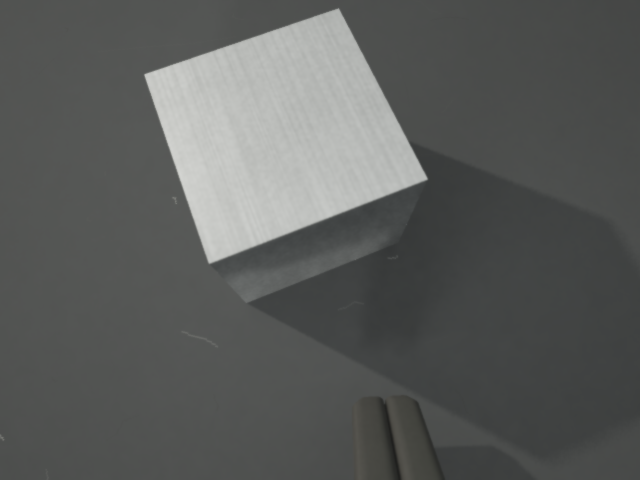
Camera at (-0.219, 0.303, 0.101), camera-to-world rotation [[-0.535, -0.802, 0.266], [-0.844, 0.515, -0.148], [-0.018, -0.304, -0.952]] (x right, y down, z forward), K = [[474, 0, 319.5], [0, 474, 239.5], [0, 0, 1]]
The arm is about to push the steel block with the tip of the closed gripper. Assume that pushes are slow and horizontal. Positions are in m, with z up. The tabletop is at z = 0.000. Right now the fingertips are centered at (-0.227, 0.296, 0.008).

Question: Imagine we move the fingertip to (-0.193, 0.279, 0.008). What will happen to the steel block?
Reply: It slides, and turns counterclockwise by about 15° (seen from above).
